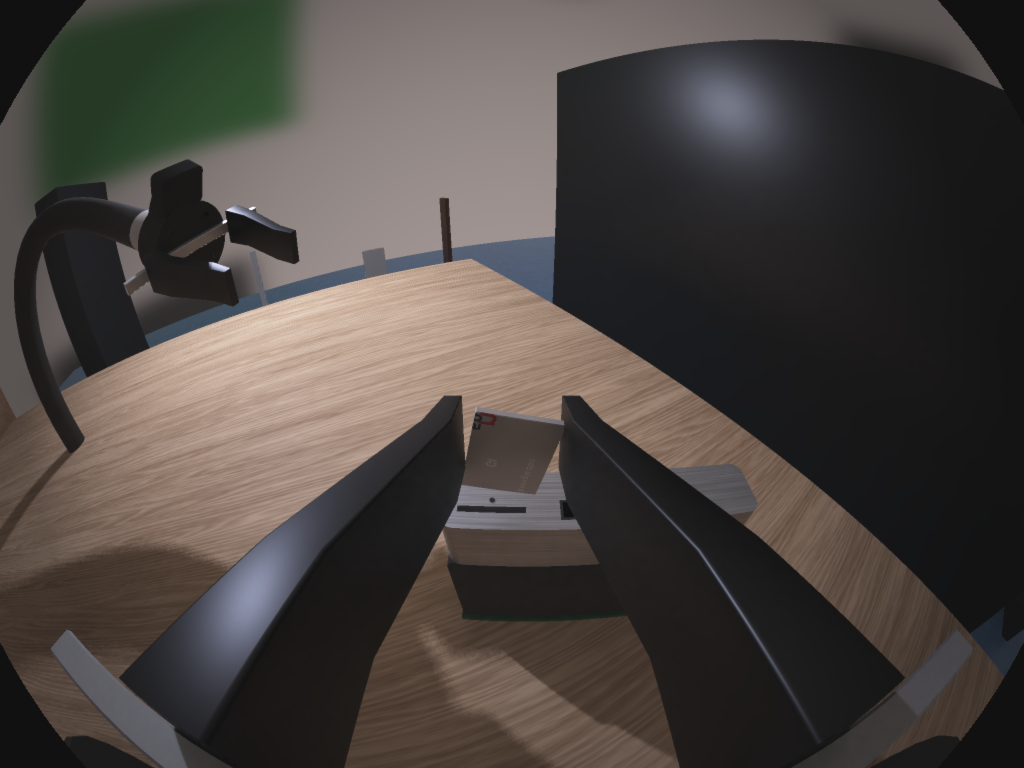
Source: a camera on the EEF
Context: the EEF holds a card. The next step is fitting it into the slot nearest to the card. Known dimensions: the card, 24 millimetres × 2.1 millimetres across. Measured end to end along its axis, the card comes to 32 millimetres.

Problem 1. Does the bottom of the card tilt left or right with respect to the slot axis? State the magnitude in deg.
12 degrees left

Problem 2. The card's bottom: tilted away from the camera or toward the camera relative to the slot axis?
away

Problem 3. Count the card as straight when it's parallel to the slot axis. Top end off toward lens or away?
toward

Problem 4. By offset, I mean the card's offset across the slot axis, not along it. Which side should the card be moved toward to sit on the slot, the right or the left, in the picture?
left

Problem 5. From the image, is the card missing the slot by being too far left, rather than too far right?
No

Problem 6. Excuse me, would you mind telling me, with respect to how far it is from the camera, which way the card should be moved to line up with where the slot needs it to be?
Farther from the camera

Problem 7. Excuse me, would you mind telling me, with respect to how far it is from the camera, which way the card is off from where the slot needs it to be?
Too near the camera

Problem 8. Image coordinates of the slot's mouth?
(491, 509)

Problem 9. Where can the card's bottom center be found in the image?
(498, 487)

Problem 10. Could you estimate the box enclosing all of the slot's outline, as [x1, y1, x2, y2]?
[456, 505, 526, 513]

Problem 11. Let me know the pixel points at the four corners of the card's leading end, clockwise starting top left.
(461, 479), (534, 489), (535, 494), (461, 485)

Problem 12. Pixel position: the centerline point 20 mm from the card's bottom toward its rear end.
(512, 447)

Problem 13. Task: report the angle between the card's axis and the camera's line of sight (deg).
37

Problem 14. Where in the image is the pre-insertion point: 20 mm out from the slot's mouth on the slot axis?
(488, 472)

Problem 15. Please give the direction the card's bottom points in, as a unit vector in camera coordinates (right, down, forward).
[-0.21, 0.78, 0.59]

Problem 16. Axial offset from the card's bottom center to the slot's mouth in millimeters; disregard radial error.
15.0 mm

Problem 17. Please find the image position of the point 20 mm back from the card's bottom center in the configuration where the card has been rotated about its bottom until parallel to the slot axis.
(496, 443)

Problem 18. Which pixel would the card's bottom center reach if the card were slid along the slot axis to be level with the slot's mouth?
(500, 514)

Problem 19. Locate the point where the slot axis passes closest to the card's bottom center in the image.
(489, 482)
